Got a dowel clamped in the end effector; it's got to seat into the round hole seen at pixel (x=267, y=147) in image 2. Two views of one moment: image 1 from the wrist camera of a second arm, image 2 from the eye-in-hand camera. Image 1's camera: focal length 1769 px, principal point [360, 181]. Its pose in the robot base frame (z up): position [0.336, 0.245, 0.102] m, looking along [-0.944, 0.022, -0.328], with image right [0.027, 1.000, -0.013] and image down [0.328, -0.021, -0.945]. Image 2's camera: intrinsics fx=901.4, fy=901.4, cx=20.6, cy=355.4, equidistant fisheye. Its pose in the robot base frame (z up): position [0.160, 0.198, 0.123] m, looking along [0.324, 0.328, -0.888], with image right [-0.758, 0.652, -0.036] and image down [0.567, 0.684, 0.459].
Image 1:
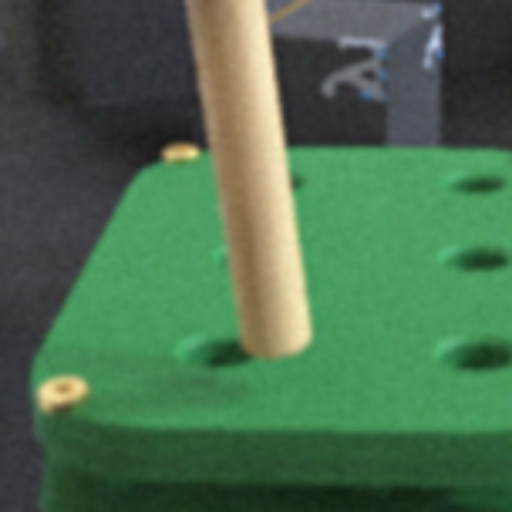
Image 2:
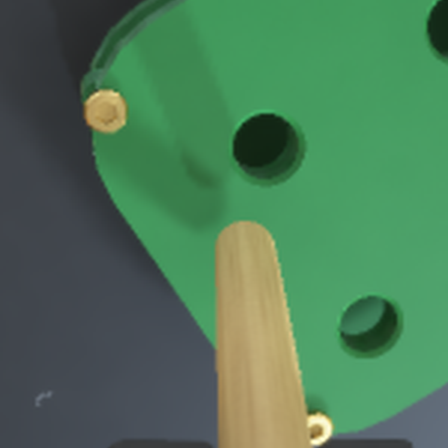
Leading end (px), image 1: [276, 343]
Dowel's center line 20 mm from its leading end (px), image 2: [252, 319]
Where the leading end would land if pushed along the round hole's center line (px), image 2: [237, 234]
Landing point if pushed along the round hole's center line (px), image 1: [278, 384]
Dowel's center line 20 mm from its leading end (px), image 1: [250, 171]
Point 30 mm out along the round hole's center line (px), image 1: [208, 87]

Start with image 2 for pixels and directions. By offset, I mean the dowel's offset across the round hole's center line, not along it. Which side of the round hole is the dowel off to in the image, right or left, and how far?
Left, 2.7 mm

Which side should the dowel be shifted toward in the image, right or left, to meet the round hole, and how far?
Right, 2.7 mm
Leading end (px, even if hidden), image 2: [244, 248]
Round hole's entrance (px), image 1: [219, 349]
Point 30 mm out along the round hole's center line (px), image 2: [340, 233]

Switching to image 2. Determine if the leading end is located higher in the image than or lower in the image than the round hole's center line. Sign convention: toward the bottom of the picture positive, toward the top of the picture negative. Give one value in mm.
11.0

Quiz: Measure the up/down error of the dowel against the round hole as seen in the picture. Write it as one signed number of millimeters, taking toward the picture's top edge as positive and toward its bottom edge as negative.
-11.0 mm

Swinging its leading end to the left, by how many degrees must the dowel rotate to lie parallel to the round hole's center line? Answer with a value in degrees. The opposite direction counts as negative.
9

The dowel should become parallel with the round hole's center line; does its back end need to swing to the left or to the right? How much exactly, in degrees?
9° right
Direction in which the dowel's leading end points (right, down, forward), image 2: [0.19, -0.45, 0.87]
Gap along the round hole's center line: 4.8 mm
